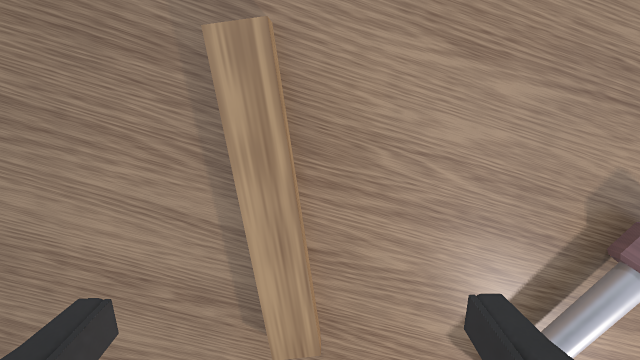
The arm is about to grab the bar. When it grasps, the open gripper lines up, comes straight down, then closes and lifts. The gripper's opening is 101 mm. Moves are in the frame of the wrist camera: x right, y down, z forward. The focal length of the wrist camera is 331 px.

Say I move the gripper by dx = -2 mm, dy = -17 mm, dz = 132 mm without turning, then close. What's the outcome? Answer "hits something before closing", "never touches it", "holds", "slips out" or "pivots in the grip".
holds

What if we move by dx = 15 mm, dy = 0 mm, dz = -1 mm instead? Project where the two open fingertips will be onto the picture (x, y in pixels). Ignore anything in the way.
(164, 317) and (518, 313)

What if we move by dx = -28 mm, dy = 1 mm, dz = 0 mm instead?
(18, 318) and (369, 313)
